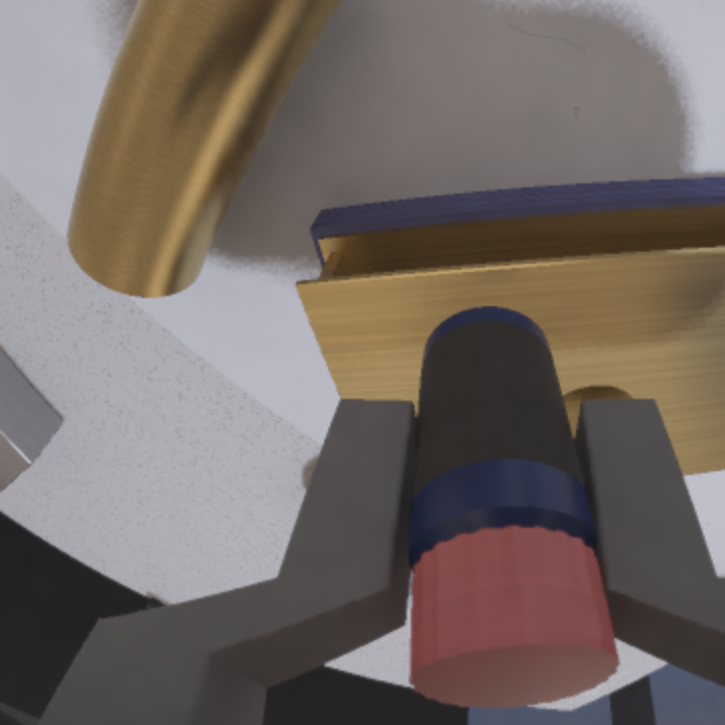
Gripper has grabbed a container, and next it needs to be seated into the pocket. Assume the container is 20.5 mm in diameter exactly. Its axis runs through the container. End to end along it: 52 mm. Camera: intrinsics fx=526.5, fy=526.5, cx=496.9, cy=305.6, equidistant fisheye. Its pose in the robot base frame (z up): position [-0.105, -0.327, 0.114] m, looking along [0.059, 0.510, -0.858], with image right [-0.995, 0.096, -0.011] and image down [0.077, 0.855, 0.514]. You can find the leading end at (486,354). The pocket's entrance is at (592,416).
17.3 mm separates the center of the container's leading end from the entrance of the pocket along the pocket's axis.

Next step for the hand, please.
Swing the container's back end 5° to the left and 6° further from the camera, pivoting on its leading end. Move the container 0.0191 m to the right and 0.0393 m further from the camera. Then slide it straight in.

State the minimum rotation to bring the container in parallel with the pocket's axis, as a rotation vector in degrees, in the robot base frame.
[-6, 4, -1]

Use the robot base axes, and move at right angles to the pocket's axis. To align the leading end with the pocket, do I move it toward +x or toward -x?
-x

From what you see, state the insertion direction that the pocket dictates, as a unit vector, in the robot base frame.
[0.00, -0.12, -0.99]

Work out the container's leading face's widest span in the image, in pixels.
101

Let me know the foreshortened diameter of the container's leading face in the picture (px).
82

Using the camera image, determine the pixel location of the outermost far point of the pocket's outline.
(592,443)

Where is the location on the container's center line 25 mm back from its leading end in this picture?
(496,471)

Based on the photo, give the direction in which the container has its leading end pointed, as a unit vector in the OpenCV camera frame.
[-0.07, -0.51, 0.86]

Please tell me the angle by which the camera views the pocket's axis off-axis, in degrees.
51

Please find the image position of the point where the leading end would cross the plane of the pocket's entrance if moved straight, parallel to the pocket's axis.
(487,291)
